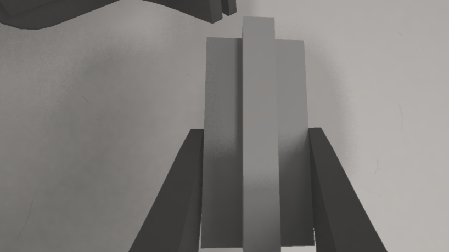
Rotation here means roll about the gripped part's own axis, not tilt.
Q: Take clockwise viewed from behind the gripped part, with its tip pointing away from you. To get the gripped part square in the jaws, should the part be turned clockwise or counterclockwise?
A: Counterclockwise
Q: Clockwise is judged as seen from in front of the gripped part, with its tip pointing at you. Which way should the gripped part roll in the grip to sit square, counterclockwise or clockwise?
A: Clockwise
